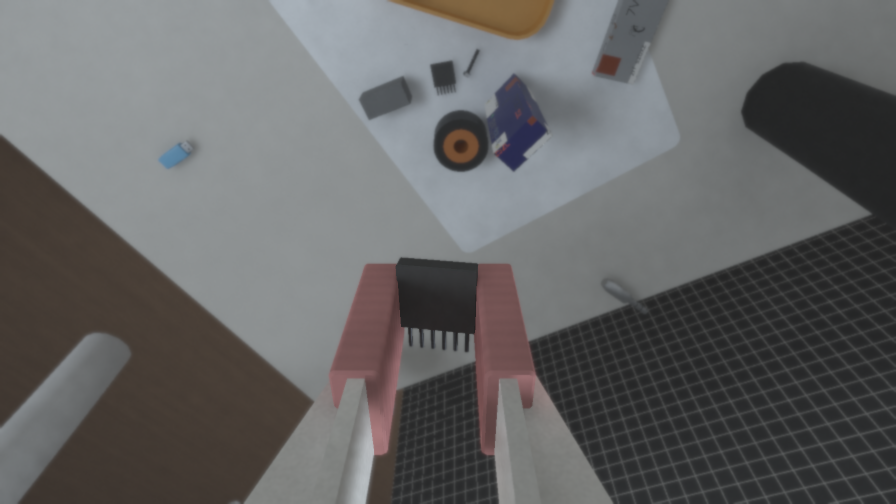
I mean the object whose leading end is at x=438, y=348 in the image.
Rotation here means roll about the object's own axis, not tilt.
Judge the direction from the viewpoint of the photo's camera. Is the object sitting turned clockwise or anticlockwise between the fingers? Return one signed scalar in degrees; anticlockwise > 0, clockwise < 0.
-9
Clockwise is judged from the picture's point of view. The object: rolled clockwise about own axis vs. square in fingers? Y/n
Yes
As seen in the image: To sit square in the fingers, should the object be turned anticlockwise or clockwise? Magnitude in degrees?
Anticlockwise, 9 deg
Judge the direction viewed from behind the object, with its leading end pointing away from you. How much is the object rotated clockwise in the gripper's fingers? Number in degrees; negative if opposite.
9
